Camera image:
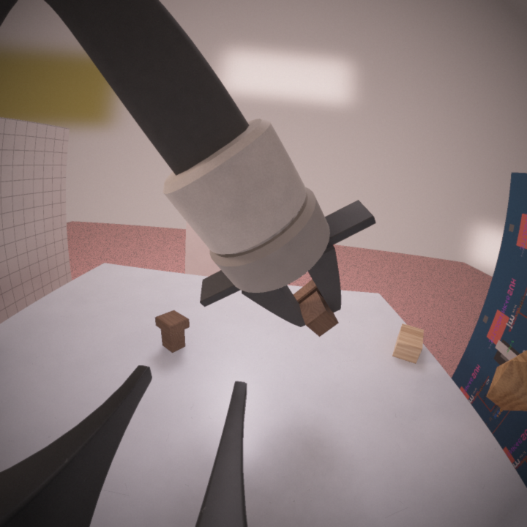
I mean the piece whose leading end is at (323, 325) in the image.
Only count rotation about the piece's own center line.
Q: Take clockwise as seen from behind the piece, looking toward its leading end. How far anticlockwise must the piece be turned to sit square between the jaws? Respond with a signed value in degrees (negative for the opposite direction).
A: 12.5

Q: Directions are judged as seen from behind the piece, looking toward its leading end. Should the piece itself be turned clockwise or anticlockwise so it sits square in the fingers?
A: anticlockwise

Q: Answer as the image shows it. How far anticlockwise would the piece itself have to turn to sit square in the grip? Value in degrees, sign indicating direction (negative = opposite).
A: -12.5
